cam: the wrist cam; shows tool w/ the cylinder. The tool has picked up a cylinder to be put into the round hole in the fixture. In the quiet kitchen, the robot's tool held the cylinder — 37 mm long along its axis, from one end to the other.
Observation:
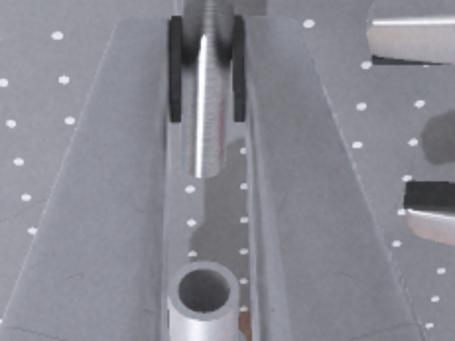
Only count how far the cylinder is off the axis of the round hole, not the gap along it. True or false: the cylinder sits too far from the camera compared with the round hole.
True
